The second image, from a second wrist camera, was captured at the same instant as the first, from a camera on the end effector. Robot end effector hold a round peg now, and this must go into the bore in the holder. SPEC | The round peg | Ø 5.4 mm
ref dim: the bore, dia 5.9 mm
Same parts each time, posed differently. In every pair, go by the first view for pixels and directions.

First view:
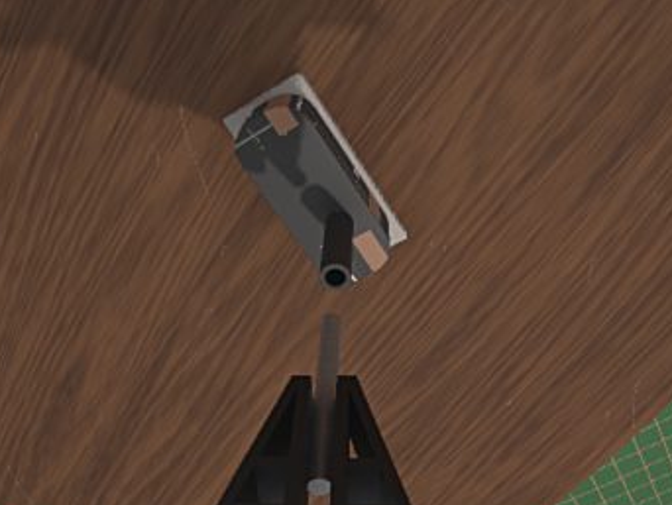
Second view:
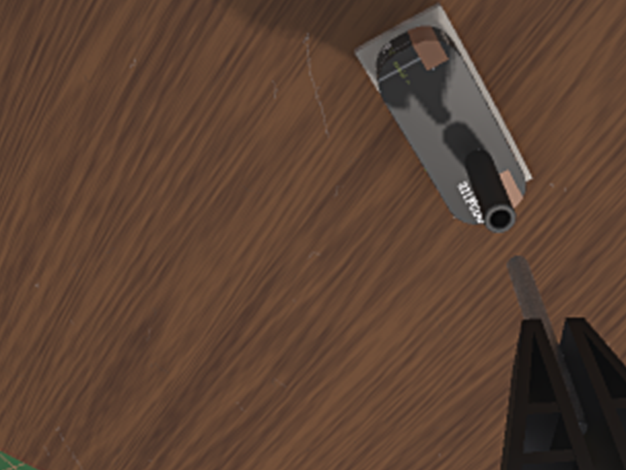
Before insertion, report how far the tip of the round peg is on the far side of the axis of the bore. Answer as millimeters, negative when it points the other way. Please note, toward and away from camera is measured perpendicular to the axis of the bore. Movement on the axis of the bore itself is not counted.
-0.1
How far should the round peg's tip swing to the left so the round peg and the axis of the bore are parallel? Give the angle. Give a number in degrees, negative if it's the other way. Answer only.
+0.1
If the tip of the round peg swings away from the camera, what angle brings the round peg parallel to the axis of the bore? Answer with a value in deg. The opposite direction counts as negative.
0.0
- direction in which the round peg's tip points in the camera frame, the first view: [0.00, -0.50, 0.87]
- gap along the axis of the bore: 21.9 mm

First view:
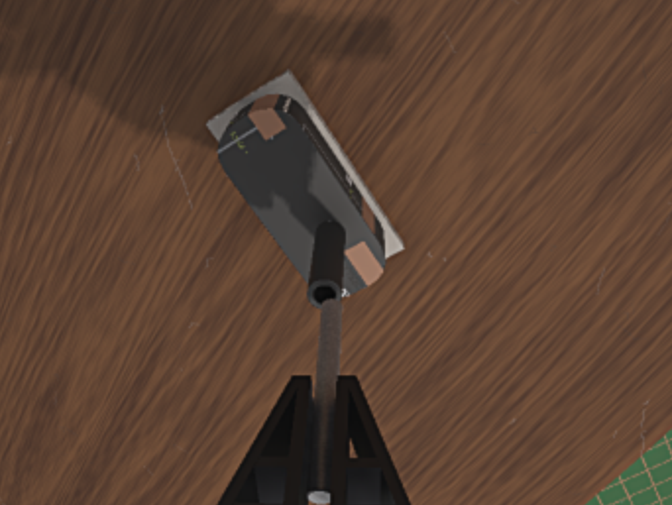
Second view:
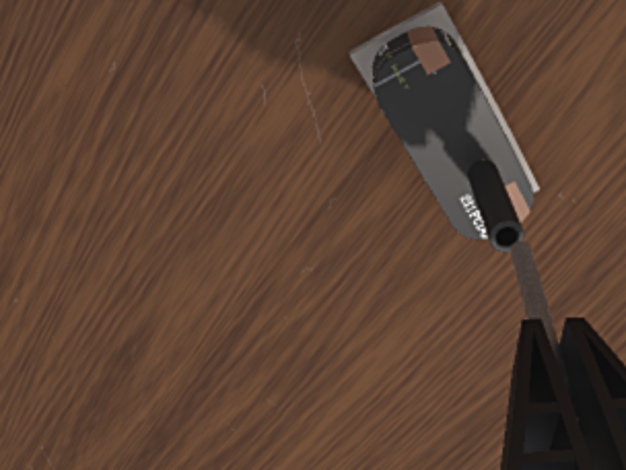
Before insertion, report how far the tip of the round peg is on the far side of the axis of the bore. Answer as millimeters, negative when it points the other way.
-0.5
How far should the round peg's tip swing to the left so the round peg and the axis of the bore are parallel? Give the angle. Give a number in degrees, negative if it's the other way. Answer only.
-0.6
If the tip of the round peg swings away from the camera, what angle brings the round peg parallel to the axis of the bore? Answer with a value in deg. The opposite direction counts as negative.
+8.3
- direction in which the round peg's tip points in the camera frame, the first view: [0.00, -0.62, 0.79]
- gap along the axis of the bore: 5.5 mm

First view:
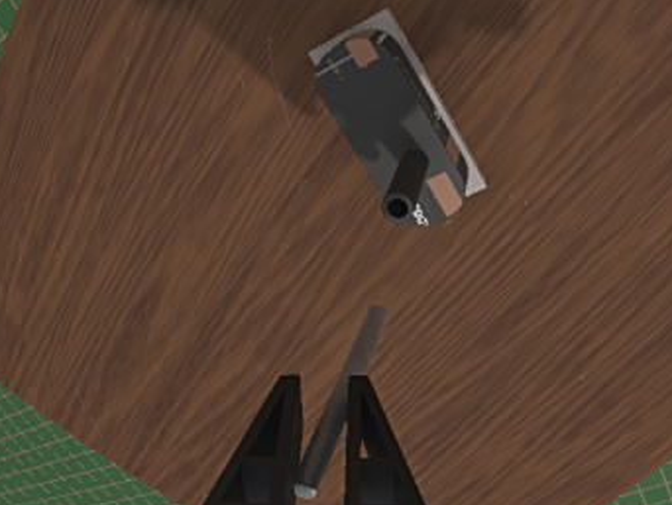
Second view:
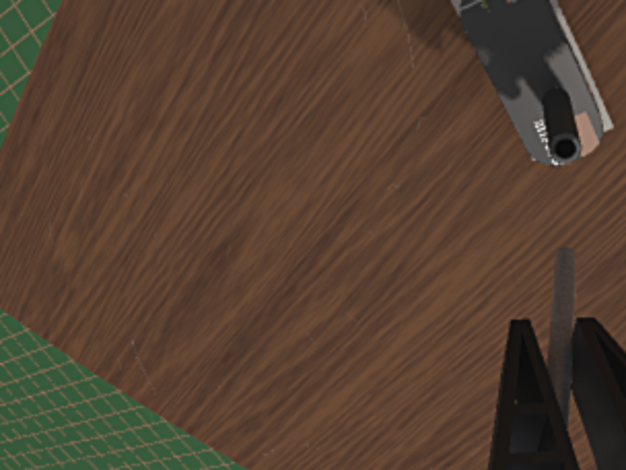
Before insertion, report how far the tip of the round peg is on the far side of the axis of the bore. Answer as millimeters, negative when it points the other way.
+14.4
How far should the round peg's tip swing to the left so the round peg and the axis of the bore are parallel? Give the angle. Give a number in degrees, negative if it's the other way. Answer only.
+2.8
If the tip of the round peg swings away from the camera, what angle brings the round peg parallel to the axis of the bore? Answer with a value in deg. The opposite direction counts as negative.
+6.1
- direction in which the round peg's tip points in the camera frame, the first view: [0.27, -0.57, 0.78]
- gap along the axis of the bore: 29.3 mm

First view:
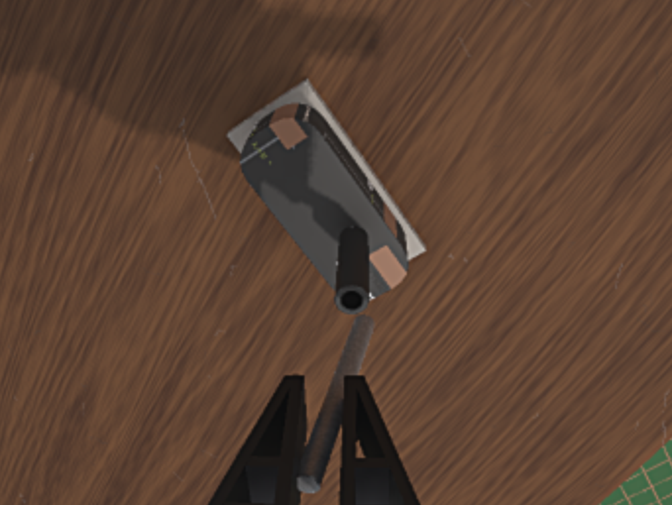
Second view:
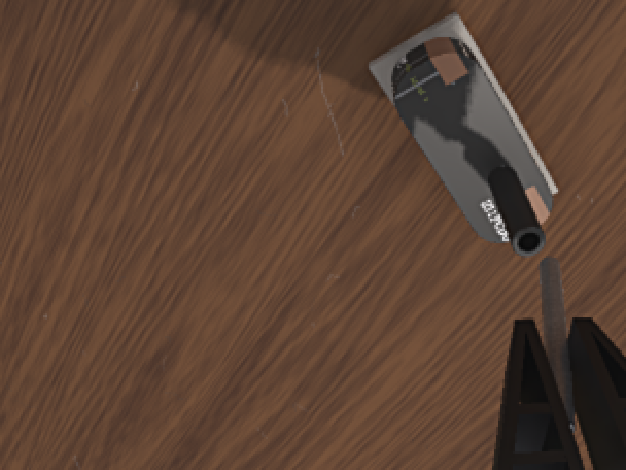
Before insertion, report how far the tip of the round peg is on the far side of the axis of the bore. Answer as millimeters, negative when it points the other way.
+0.9
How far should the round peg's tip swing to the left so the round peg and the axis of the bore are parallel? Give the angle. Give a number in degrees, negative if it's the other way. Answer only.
+11.1
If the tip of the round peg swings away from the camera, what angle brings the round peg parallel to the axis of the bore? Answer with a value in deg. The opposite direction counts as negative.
-0.1
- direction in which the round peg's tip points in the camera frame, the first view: [0.19, -0.49, 0.85]
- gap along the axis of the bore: 8.8 mm

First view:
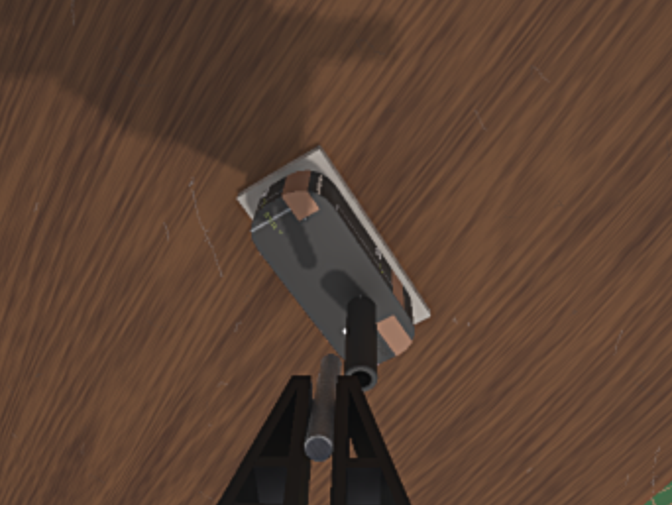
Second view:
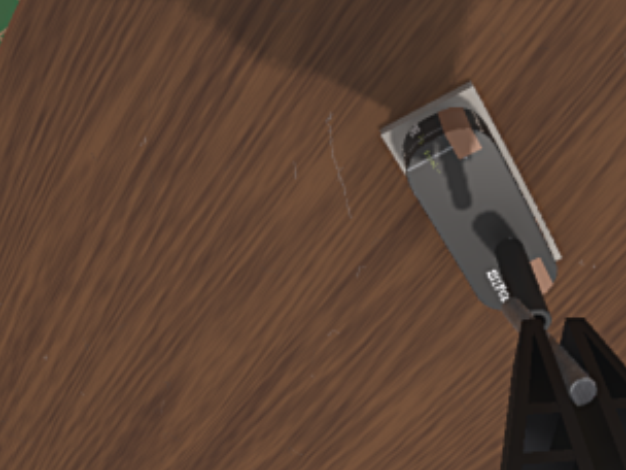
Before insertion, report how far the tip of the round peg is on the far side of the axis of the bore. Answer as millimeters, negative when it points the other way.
-6.1
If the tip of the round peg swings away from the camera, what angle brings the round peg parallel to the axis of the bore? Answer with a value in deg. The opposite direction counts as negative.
-21.3
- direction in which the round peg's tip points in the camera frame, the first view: [-0.01, -0.15, 0.99]
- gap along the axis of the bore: 1.0 mm
